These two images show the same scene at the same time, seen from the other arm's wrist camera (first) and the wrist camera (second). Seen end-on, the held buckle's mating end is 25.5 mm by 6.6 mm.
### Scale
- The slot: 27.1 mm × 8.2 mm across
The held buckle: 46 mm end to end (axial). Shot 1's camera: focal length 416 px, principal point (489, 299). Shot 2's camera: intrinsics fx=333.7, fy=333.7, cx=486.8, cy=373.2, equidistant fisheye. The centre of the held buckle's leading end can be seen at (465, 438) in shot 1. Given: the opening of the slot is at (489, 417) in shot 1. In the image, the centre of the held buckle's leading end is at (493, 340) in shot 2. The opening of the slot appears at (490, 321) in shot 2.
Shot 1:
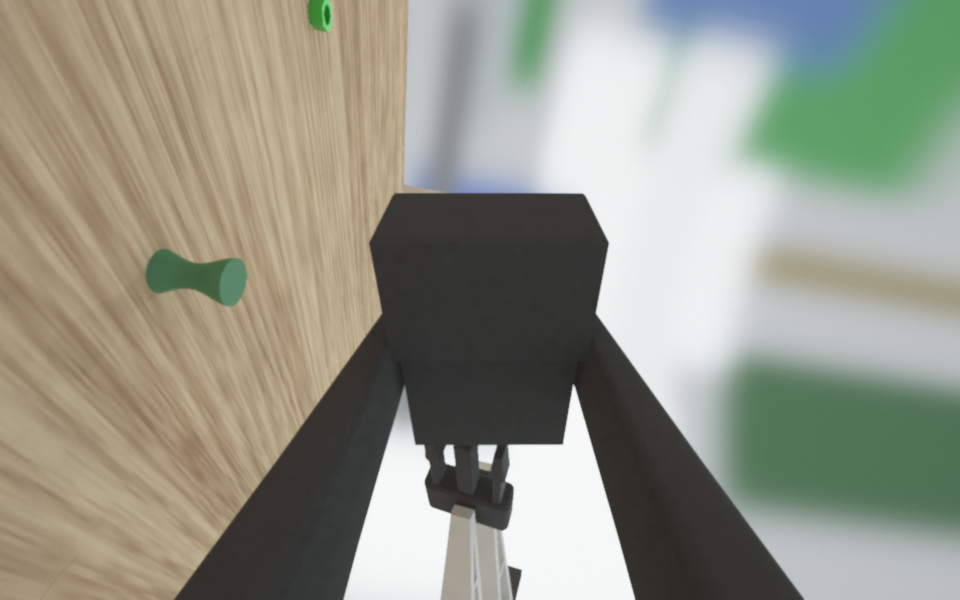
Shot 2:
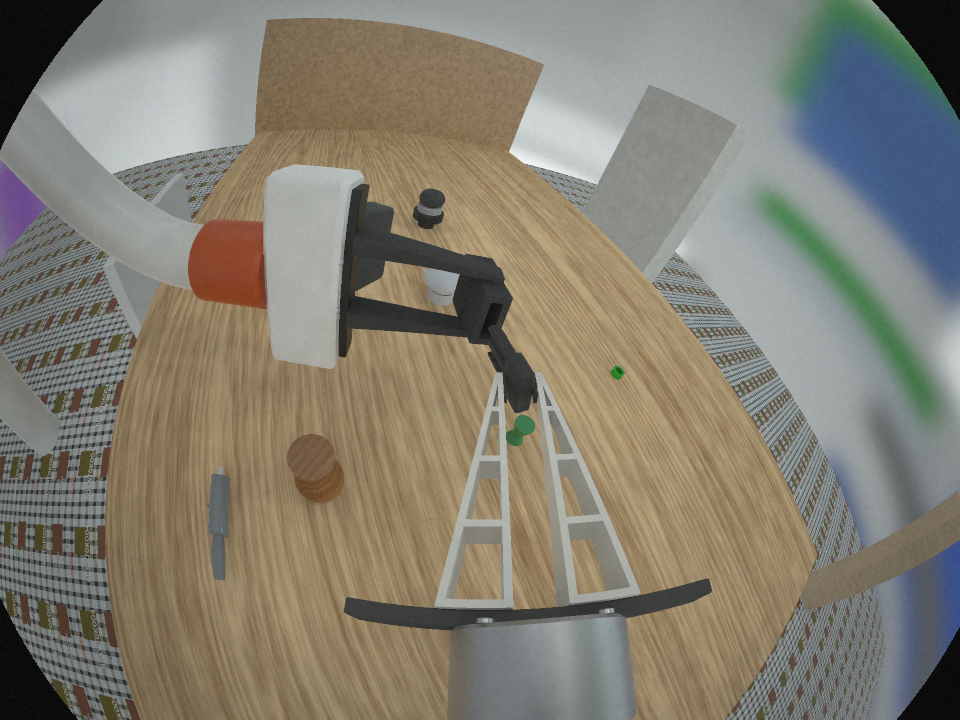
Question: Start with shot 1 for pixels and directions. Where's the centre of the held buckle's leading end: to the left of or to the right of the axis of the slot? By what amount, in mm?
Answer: 7 mm left
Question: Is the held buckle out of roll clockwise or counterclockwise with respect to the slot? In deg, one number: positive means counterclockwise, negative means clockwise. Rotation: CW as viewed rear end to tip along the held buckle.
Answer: 17
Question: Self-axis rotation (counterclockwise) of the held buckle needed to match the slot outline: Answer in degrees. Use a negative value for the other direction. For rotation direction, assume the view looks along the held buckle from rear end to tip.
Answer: -17
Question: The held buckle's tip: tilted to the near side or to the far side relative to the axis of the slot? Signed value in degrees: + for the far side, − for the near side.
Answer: -6
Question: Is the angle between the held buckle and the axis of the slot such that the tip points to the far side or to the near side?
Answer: Near side
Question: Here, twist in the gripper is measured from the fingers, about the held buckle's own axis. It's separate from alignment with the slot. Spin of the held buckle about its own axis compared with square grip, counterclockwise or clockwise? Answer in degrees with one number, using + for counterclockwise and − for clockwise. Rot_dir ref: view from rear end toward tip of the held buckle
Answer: -1
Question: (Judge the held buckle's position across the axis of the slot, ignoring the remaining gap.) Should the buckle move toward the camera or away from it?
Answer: toward
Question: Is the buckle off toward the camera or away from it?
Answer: away
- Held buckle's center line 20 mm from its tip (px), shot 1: (468, 471)
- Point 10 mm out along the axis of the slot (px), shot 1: (489, 441)
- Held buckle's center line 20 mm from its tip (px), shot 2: (505, 361)
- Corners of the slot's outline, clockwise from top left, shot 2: (491, 302), (503, 304), (490, 339), (478, 338)
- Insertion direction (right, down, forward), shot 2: [-0.24, -0.68, 0.69]
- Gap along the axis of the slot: 10 mm
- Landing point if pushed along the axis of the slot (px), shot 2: (489, 330)
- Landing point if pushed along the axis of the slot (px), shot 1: (464, 414)
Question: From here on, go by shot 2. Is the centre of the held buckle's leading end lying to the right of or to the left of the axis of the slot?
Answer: Left
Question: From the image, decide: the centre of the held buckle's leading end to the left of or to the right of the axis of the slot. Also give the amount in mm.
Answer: 3 mm left
